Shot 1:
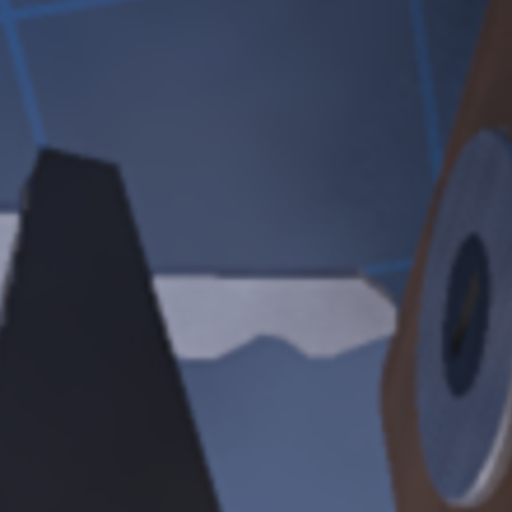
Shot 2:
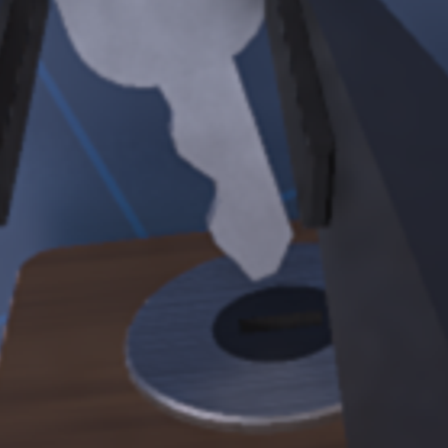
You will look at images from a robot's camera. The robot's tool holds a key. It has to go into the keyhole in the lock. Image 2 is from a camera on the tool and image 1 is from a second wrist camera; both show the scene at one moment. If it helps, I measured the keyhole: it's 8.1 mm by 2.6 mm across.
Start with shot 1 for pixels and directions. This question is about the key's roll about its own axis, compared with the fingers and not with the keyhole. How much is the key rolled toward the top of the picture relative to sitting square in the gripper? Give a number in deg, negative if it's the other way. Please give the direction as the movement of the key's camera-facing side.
+10
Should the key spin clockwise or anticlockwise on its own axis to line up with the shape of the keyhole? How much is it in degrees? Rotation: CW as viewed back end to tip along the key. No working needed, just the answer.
13° clockwise
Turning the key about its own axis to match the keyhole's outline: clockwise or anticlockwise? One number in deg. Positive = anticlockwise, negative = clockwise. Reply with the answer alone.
-13
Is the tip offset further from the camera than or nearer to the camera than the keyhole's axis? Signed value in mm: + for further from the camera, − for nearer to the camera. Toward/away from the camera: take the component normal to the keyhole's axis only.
+1.2
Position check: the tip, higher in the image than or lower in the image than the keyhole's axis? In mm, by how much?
0.4 mm lower
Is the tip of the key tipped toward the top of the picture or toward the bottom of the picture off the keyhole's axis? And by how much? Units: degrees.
5° up
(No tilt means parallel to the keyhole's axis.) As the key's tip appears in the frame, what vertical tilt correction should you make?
Tip tilted down
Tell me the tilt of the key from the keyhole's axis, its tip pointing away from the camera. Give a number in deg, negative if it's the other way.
-10
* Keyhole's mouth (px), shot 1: (465, 315)
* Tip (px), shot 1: (395, 314)
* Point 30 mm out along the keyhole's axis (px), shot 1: (95, 280)
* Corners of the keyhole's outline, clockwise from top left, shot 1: (475, 267), (480, 287), (455, 363), (451, 342)
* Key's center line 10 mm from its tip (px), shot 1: (271, 314)
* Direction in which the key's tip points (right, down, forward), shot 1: [0.99, 0.00, -0.12]
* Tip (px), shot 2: (262, 272)
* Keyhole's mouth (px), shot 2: (280, 322)
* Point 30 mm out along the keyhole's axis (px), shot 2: (242, 39)
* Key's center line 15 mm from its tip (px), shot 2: (214, 133)
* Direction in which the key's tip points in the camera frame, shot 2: [0.34, 0.92, 0.19]
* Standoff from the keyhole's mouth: 5.5 mm
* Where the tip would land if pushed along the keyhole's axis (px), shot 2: (269, 319)
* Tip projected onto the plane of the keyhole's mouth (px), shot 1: (461, 320)
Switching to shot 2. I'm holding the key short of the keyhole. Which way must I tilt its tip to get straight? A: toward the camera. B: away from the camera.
B
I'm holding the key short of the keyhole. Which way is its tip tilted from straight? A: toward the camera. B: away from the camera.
A
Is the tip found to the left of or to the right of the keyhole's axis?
Left
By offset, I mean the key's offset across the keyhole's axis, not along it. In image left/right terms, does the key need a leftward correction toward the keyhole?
No
